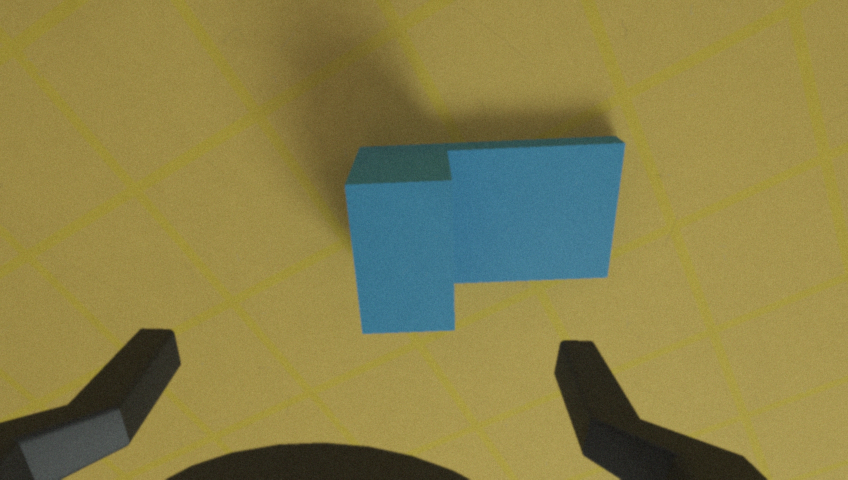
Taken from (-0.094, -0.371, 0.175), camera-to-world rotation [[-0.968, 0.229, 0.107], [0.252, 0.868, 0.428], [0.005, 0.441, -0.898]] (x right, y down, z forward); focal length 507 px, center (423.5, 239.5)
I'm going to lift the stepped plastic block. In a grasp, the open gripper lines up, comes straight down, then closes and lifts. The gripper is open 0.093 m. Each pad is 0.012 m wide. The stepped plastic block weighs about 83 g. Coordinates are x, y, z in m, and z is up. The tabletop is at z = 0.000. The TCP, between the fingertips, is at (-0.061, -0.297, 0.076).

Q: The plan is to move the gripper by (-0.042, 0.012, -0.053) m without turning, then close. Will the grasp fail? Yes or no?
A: Yes

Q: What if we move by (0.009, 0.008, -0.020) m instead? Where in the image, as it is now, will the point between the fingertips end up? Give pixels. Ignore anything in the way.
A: (352, 335)

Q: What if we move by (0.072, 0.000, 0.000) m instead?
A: (105, 409)
